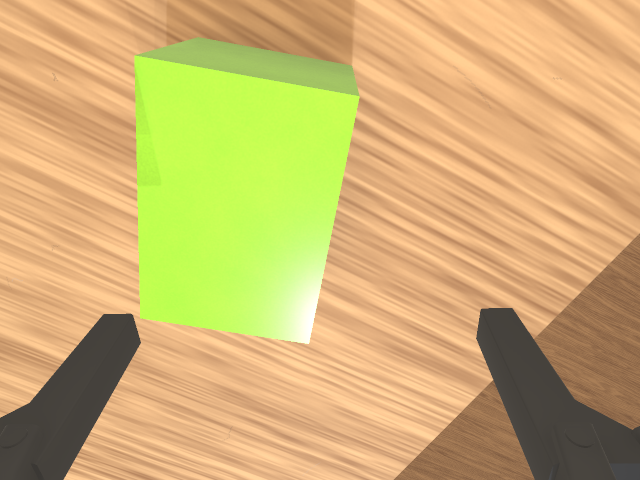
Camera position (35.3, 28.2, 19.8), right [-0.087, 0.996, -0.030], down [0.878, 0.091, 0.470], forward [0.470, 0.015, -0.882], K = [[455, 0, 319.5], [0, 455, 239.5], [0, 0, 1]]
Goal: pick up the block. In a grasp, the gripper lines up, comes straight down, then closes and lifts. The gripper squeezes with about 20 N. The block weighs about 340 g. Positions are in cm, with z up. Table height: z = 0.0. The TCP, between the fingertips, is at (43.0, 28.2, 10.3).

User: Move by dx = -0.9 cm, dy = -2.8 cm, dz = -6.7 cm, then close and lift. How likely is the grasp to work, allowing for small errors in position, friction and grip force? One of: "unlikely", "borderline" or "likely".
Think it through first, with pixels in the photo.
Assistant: Open fingertips: (128, 192) and (360, 186)
Their height above the table: 3.6 cm
Way in: clear.
The fingers overlap it by 3.0 cm from their tips.
Width at the pads: 6.5 cm
Once gripped, the pads press on it about 10° from head-on.
Weight: about 340 g
Center of mass: (251, 185), 0.1 cm horizontally from the middle of where it's gripped
The pads can hold that.
Answer: likely
